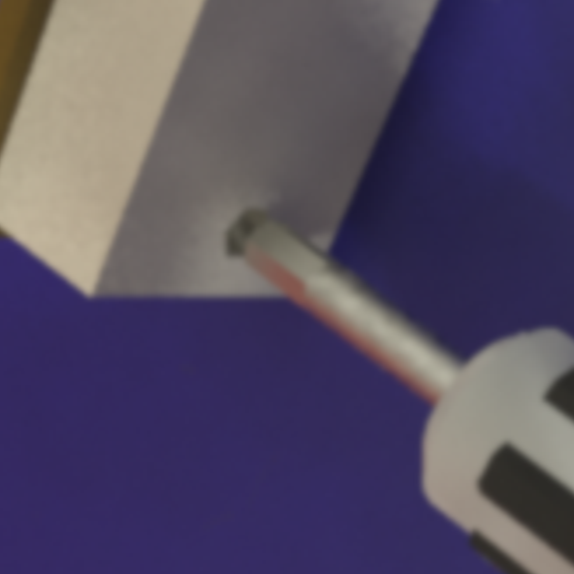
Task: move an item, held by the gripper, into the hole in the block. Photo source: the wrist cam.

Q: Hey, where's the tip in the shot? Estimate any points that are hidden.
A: (262, 241)
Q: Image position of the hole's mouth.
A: (246, 233)
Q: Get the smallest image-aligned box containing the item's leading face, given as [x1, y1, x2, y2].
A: [242, 217, 283, 264]
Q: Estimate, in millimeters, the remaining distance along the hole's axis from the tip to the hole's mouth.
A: 1.7 mm
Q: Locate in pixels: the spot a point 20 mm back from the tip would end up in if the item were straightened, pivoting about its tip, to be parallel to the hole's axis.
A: (389, 333)
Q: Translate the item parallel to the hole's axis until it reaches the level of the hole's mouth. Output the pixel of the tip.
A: (252, 233)
